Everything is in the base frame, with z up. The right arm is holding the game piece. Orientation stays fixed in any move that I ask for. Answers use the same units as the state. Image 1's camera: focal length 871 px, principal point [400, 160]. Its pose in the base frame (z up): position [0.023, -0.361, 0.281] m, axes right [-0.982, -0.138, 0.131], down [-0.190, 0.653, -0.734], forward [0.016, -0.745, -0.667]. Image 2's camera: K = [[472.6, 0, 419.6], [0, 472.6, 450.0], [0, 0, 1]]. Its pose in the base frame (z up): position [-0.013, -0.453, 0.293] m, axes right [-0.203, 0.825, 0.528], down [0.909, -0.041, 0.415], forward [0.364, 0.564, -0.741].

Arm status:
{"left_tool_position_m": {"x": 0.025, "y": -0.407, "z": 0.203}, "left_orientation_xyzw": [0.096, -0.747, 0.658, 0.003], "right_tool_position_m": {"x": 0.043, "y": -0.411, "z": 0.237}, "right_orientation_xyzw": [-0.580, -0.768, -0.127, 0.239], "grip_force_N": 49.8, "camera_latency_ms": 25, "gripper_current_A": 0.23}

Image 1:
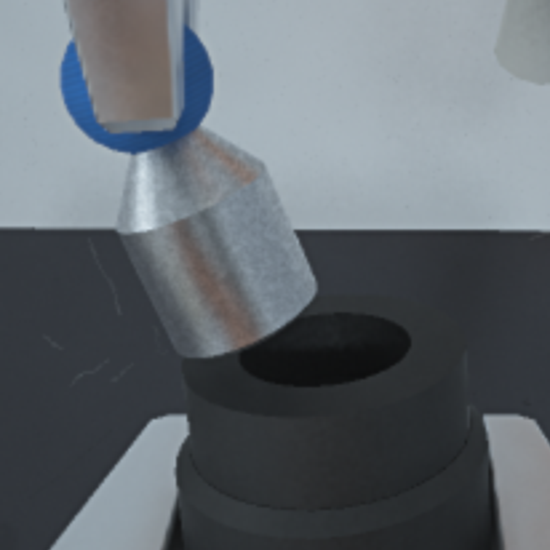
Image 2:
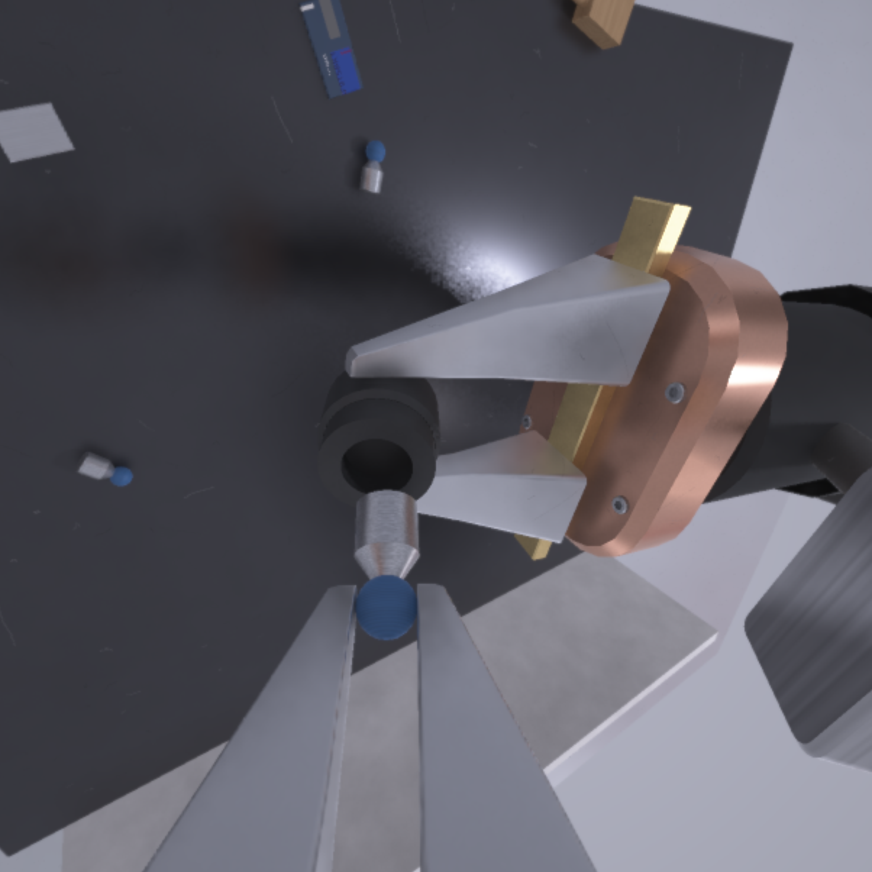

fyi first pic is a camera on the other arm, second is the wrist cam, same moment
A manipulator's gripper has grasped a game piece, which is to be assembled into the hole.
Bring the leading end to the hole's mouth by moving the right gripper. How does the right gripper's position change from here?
{"x": -0.006, "y": -0.002, "z": -0.004}

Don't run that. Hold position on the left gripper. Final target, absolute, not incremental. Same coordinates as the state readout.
{"x": 0.025, "y": -0.407, "z": 0.203}
